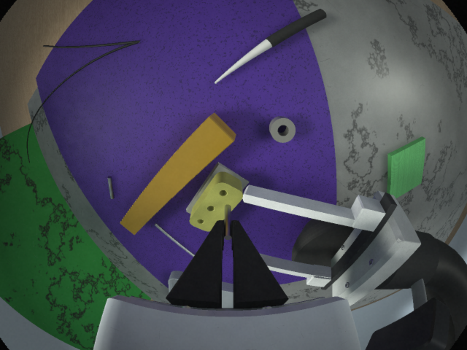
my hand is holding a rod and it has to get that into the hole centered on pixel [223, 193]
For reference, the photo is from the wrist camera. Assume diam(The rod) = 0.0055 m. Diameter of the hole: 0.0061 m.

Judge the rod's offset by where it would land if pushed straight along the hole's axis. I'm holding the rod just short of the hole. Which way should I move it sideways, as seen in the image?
Left.
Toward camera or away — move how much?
8.7 mm toward the camera.
